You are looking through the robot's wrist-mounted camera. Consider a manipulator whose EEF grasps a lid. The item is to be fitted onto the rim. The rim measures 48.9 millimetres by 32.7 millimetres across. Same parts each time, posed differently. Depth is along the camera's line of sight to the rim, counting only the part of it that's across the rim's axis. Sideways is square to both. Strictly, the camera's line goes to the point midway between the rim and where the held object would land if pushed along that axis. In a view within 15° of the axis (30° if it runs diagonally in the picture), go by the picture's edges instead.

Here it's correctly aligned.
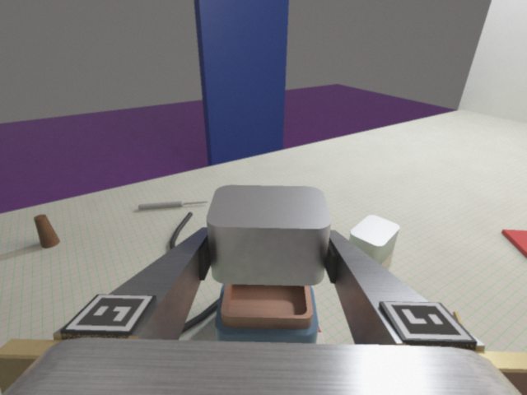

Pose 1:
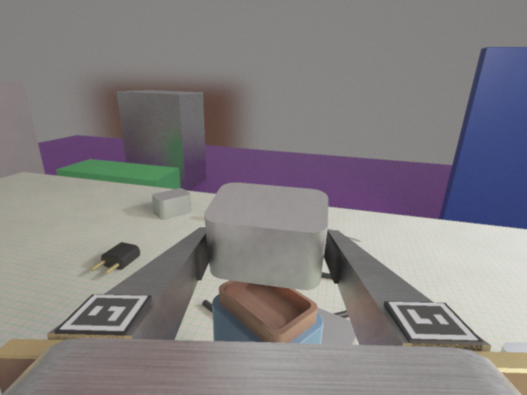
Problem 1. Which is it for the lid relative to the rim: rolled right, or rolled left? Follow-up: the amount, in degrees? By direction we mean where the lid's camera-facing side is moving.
37.4° right

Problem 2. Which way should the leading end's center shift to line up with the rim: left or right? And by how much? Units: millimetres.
0.1 mm left

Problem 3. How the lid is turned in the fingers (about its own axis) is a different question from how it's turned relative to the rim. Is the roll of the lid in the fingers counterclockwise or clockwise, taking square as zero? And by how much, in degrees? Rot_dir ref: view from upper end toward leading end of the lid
8.7° clockwise

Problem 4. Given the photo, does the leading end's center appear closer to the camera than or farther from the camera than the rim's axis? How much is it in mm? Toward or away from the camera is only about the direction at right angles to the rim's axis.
2.7 mm farther

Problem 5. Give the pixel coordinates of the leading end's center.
[267, 258]

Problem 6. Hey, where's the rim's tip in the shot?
[266, 296]

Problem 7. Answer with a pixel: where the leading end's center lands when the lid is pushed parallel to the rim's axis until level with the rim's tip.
[266, 293]

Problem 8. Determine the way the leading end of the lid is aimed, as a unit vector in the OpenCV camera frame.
[-0.01, 0.87, 0.49]

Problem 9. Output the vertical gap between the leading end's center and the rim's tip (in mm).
22.1

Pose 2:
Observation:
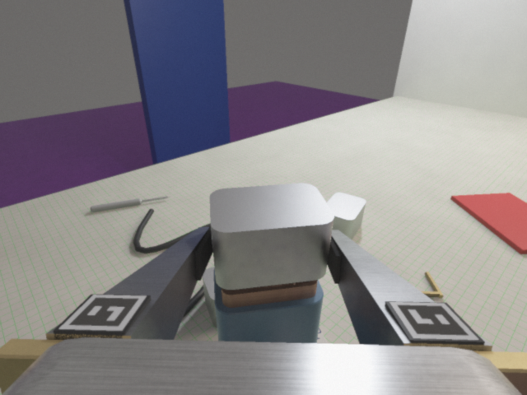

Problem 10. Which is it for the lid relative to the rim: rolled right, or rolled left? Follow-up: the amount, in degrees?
0.0°

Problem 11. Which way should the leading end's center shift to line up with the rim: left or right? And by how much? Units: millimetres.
0.6 mm left

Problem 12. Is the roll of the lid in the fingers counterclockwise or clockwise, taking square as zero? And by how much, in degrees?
10.7° counterclockwise

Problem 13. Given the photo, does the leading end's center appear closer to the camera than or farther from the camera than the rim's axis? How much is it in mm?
0.2 mm farther

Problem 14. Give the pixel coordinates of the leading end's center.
[267, 258]

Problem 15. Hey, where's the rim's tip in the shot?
[266, 267]

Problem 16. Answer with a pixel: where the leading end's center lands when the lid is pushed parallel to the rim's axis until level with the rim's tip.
[267, 267]

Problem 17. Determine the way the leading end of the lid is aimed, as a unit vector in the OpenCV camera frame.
[-0.01, 0.87, 0.50]

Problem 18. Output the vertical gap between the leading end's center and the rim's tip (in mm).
6.2

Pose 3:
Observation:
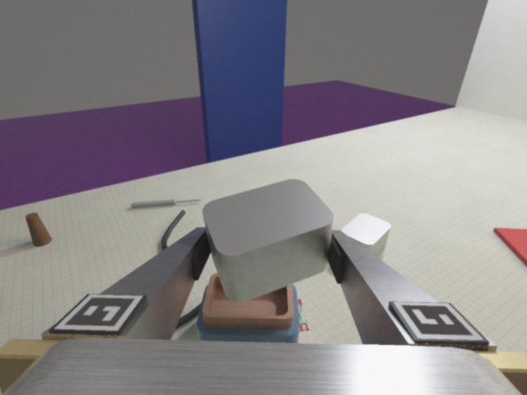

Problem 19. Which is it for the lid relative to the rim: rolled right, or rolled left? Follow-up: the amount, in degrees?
23.4° right

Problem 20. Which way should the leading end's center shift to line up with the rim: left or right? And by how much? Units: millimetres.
10.6 mm left

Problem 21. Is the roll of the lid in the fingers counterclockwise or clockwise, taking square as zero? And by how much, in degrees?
23.6° counterclockwise

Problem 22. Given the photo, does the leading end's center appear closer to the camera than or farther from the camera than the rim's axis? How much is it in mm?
0.7 mm farther

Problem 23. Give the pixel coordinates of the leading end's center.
[268, 259]

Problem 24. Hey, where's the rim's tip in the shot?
[249, 293]

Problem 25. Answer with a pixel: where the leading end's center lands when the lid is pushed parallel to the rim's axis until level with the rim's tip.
[268, 292]

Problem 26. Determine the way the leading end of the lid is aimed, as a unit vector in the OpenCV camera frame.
[0.04, 0.78, 0.62]

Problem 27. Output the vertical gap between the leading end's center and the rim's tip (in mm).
25.1

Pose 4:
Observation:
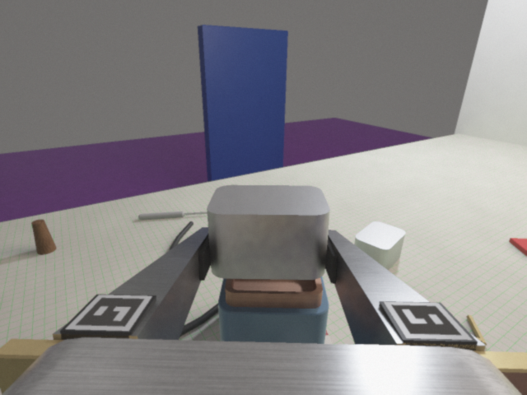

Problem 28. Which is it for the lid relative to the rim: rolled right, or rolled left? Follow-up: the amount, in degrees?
0.0°

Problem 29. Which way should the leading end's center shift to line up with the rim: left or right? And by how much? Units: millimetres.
3.2 mm right

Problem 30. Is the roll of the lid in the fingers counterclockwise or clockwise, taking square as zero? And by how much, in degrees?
0.0°

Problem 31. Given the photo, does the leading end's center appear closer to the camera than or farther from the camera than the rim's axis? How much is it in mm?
0.7 mm closer

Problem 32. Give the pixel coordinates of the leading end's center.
[268, 257]

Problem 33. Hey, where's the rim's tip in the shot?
[273, 272]

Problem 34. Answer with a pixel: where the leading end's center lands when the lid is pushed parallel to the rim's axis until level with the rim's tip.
[267, 273]

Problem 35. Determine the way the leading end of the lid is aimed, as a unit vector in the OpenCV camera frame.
[0.00, 0.93, 0.36]

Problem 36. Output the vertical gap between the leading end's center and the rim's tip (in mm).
10.4

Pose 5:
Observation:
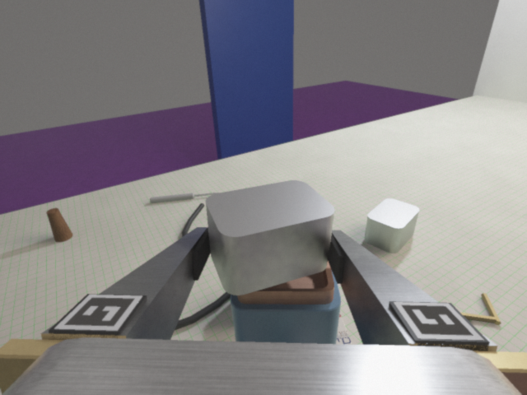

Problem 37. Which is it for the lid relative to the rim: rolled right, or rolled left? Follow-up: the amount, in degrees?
24.1° right

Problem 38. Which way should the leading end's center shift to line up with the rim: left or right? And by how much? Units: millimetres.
8.7 mm right

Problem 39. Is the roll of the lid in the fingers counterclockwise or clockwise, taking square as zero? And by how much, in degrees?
23.3° counterclockwise

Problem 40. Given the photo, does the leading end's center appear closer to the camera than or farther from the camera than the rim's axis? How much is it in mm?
0.5 mm farther

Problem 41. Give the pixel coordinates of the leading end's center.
[267, 258]

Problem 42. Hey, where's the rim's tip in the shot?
[284, 268]

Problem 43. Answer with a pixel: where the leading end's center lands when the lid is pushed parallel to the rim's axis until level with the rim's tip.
[268, 268]

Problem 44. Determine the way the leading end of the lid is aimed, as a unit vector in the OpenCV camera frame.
[-0.01, 0.87, 0.49]

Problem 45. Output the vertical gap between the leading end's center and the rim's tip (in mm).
6.7

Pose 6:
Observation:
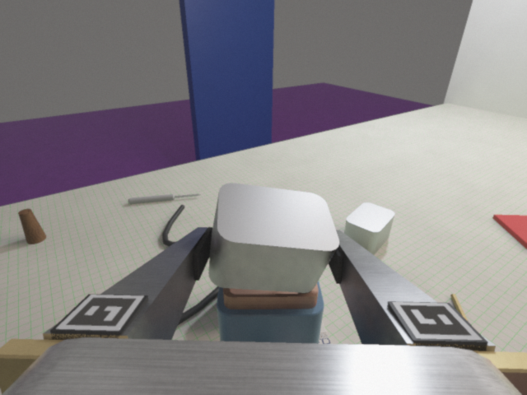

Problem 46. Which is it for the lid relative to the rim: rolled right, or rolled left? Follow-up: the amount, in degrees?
4.6° right

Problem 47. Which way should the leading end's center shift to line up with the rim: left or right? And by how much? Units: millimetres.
4.4 mm right

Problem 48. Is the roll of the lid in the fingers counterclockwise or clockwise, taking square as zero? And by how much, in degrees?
5.9° counterclockwise

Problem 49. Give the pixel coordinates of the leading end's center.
[262, 258]

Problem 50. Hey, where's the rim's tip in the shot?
[270, 273]

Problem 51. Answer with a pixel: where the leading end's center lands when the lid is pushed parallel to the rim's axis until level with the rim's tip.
[261, 273]

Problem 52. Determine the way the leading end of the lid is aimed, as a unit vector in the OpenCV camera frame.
[-0.22, 0.75, 0.63]

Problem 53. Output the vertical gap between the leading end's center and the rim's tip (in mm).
10.7

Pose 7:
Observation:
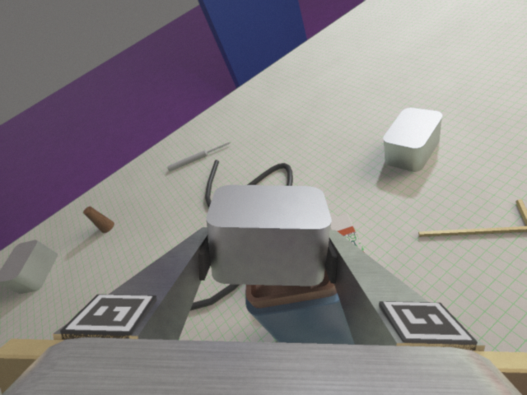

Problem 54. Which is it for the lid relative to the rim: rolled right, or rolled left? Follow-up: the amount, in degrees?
0.0°

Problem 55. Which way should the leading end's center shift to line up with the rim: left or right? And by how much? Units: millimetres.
6.4 mm right

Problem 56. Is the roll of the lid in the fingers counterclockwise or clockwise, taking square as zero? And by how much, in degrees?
0.0°

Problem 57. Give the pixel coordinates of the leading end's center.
[267, 258]

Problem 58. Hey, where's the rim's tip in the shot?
[287, 267]

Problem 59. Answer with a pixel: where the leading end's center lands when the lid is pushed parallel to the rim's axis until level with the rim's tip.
[275, 270]

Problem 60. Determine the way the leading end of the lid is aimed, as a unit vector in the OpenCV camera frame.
[-0.01, 0.87, 0.49]

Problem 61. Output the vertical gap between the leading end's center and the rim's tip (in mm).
13.5
